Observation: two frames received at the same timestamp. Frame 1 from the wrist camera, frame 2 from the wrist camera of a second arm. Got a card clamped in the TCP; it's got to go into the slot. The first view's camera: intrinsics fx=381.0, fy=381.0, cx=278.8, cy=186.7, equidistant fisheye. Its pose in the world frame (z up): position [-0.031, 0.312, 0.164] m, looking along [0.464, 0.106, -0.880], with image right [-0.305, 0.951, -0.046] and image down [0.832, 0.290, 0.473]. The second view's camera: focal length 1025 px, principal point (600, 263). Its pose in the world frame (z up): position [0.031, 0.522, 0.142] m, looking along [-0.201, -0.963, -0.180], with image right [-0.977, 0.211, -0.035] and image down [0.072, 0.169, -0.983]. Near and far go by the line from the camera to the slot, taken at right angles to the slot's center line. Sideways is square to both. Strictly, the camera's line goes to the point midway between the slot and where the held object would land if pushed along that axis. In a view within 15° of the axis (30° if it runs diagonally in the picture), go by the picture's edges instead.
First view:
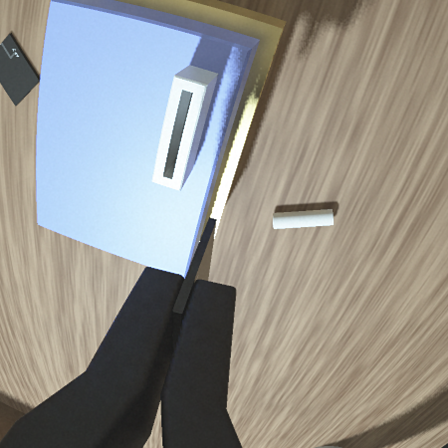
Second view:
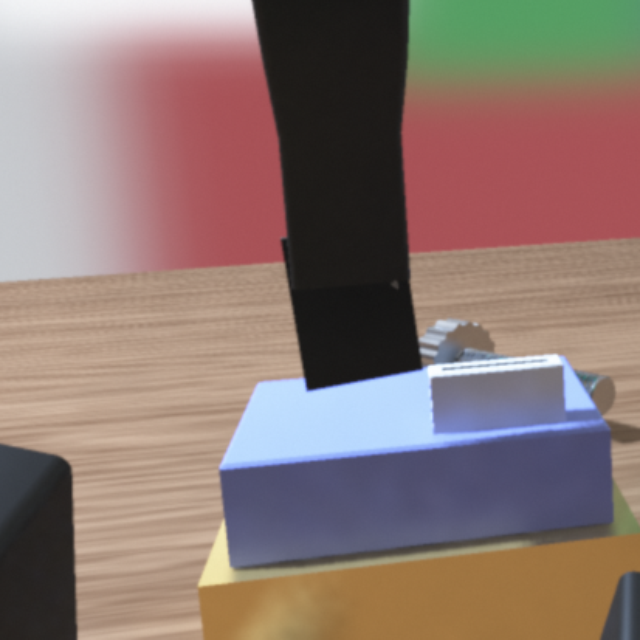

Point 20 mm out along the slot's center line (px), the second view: (490, 279)
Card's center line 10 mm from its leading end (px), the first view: (199, 275)
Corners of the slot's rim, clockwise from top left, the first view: (182, 89), (193, 92), (172, 179), (162, 176)

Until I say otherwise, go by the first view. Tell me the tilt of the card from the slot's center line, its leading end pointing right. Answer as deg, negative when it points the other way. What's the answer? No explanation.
+1

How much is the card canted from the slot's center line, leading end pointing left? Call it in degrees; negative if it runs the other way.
-1

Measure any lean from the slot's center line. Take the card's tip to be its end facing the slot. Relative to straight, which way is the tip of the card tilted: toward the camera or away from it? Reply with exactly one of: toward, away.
toward
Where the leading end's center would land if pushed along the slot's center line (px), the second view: (366, 397)

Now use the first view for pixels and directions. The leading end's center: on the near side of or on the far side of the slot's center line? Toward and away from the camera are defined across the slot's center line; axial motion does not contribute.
Far side

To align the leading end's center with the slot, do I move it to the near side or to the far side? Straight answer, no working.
Near side

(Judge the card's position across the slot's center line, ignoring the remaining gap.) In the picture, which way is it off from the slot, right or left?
right

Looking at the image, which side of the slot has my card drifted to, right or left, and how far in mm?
Right, 20.9 mm
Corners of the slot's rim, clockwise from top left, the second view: (441, 367), (547, 358), (549, 361), (441, 371)
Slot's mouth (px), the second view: (495, 364)

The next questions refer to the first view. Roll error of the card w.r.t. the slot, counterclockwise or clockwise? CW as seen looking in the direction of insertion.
Counterclockwise

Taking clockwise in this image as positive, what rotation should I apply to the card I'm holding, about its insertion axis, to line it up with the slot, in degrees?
+6°
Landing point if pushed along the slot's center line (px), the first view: (211, 242)
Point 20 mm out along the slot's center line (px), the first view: (149, 171)
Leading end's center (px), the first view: (208, 250)
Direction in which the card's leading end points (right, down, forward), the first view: [0.10, -0.53, 0.84]
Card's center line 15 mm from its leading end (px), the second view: (354, 310)
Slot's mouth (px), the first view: (176, 136)
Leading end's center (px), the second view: (365, 380)
